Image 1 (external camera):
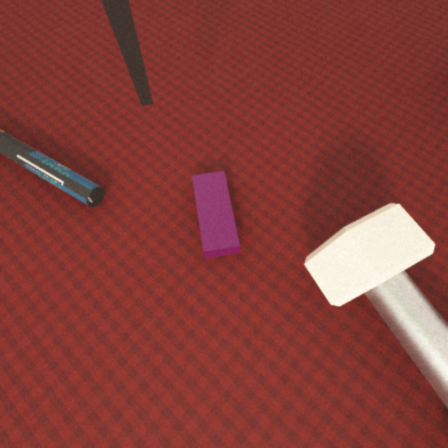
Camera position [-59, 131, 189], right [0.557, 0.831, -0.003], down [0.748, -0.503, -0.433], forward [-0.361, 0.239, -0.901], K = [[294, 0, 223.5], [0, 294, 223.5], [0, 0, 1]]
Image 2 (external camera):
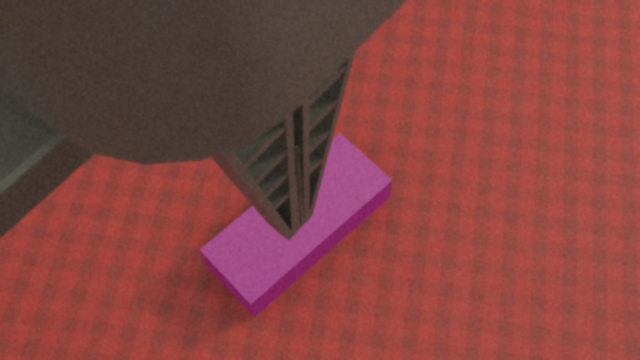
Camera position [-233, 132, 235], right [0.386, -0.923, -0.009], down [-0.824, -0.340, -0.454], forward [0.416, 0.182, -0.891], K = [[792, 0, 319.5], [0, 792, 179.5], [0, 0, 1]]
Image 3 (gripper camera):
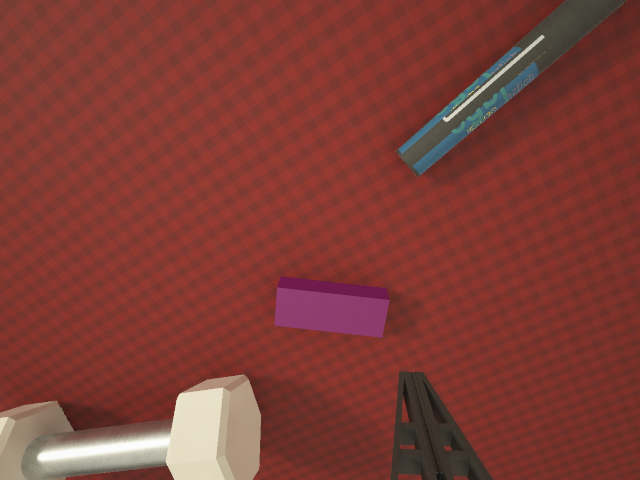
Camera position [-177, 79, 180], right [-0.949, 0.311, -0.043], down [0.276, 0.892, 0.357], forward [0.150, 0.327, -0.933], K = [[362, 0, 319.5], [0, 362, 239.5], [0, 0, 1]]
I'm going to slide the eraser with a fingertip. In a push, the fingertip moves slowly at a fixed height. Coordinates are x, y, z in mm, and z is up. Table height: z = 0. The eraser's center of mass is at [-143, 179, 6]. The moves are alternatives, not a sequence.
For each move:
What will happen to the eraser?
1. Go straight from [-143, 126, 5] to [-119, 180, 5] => It slides, and turns counterclockwise by about 35° (seen from above).
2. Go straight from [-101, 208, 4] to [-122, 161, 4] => It slides, and turns clockwise by about 35° (seen from above).
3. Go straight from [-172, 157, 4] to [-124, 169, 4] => It slides, and turns counterclockwise by about 20° (seen from above).
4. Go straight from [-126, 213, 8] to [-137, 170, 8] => It slides, and turns clockwise by about 30° (seen from above).
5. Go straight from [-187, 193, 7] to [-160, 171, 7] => It slides, and turns counterclockwise by about 20° (seen from above).
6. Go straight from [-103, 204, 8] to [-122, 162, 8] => It slides, and turns clockwise by about 30° (seen from above).
